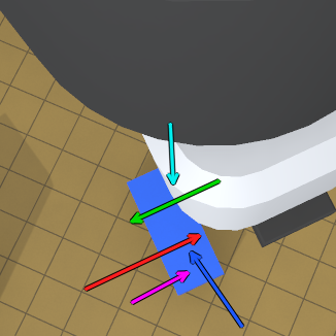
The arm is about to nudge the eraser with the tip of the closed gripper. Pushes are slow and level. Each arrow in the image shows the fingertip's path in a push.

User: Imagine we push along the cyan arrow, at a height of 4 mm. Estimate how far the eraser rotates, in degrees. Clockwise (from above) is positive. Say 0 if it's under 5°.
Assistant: 0
